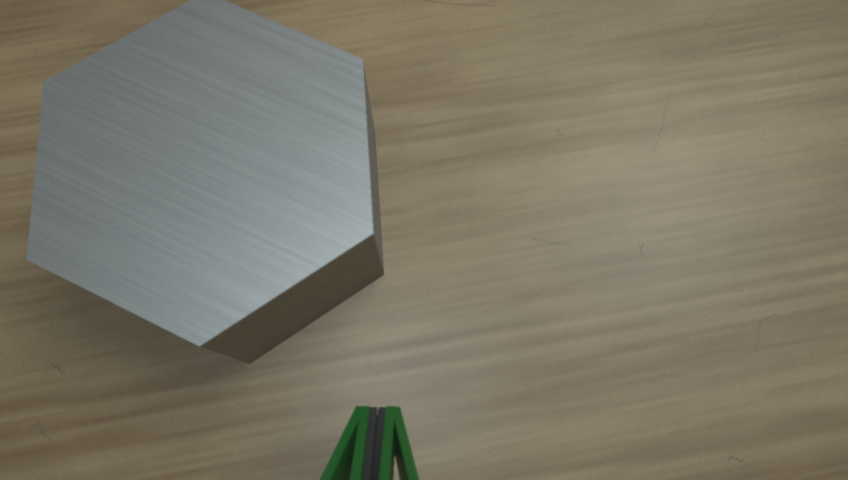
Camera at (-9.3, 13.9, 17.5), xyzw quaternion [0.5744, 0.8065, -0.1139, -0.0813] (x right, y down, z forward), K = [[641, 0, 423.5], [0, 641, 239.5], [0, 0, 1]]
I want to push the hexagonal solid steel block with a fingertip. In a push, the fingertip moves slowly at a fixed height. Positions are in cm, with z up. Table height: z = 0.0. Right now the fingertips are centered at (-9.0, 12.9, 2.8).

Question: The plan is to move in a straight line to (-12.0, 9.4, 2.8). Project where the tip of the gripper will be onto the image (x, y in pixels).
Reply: (281, 248)

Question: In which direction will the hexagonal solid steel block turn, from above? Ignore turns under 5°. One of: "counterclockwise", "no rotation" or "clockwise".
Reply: no rotation

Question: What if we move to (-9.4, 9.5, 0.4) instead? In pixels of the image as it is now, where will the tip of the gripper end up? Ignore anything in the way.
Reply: (268, 362)

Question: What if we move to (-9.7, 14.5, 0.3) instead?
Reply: (450, 417)

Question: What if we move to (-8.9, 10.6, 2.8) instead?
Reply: (280, 392)
